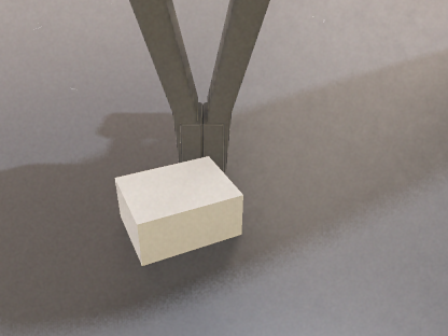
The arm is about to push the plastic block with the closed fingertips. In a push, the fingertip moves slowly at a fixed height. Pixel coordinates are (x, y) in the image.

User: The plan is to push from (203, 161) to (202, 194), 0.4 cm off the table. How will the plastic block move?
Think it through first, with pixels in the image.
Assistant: In the image, it goes mostly down.
The center of mass is at (178, 206). Projected to the push's height, it's at (179, 216).
The push's line passes right of the center of mass.
Pushing down, right of the center of mass, turns it clockwise.
Answer: It slides, and turns clockwise by about 25° (seen from above).
